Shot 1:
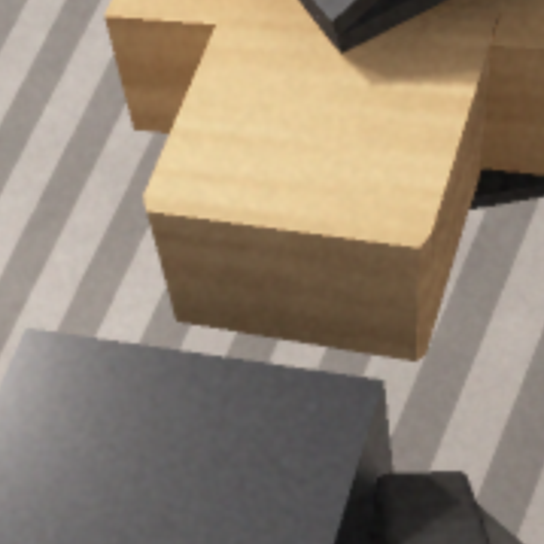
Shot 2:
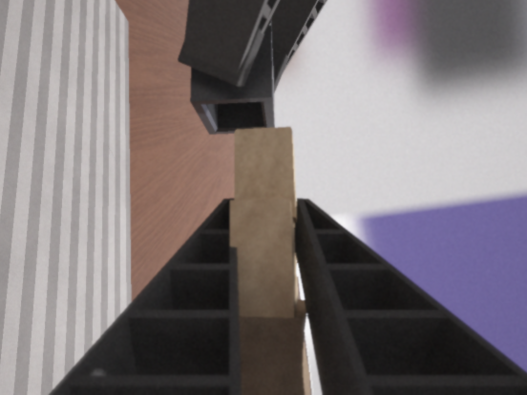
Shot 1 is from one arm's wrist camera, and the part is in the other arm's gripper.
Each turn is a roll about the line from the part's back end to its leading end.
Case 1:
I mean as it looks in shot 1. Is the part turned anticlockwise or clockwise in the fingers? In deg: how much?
clockwise, 10.3°
